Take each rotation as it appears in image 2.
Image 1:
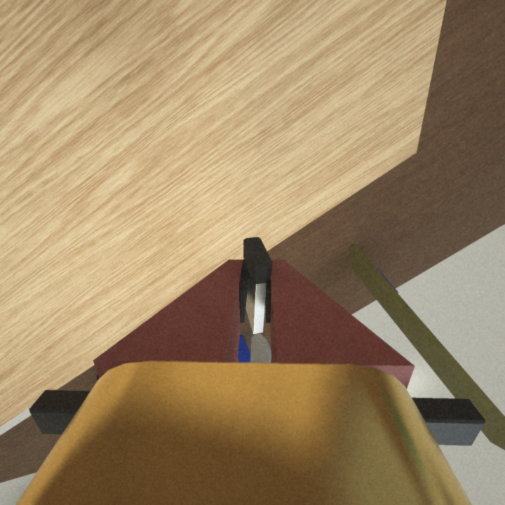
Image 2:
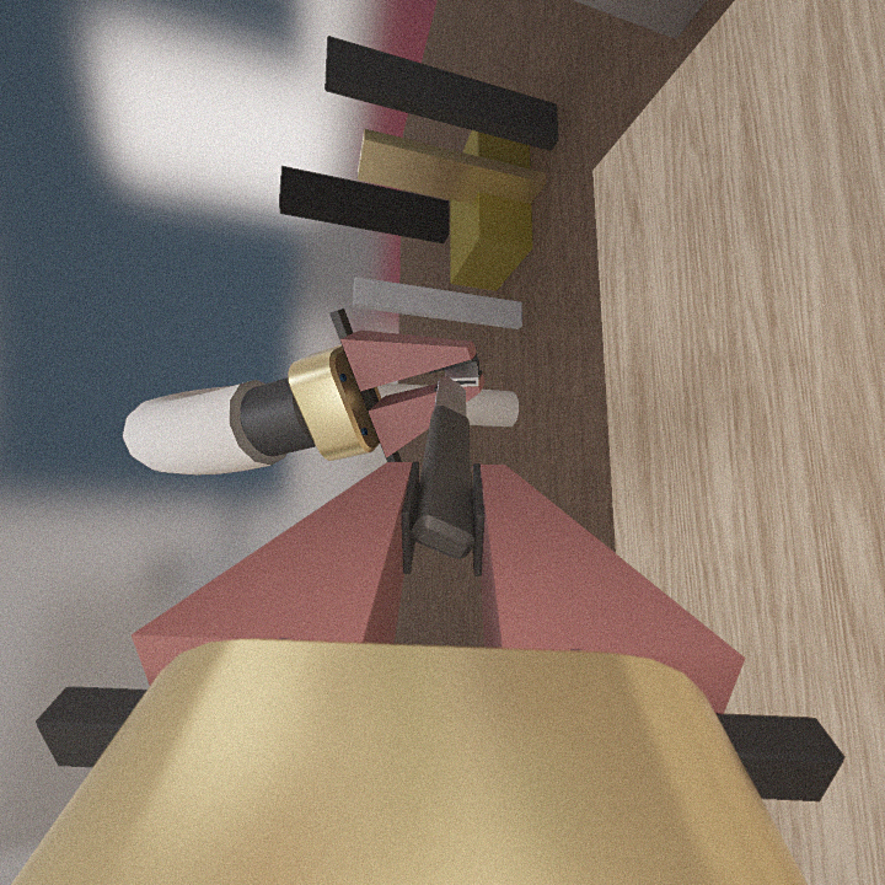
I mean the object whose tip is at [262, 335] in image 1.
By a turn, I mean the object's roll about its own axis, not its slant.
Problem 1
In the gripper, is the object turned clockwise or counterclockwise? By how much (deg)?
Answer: clockwise, 26.4°

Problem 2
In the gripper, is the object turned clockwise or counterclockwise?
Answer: clockwise

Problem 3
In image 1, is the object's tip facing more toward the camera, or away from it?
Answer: toward
